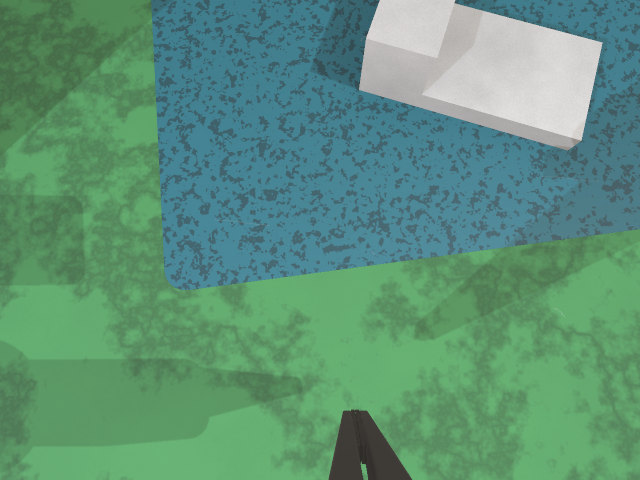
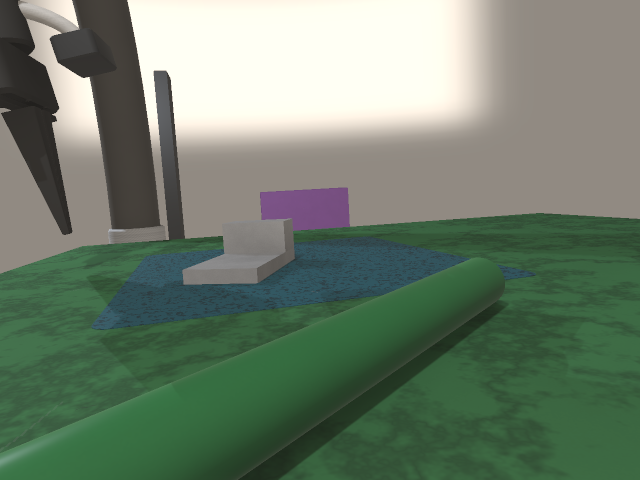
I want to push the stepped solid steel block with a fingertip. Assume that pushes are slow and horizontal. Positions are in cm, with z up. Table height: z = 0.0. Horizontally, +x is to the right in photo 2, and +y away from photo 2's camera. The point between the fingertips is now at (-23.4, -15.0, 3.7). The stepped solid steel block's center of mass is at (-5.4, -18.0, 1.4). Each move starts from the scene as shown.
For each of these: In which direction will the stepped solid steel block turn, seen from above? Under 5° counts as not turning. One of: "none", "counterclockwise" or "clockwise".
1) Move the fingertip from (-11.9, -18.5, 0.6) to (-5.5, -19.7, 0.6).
counterclockwise
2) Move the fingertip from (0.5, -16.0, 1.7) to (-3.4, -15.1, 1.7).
counterclockwise
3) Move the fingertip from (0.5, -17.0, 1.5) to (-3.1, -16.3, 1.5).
counterclockwise
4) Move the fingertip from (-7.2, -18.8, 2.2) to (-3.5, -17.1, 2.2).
none
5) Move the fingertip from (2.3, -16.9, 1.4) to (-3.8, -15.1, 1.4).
counterclockwise
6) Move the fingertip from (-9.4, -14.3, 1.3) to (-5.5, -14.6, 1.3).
clockwise
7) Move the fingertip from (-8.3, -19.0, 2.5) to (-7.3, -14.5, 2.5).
clockwise
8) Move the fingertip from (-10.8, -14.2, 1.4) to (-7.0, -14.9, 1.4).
clockwise
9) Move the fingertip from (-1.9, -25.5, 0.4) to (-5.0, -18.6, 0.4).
clockwise
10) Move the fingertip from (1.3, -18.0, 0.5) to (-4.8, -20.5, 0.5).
clockwise
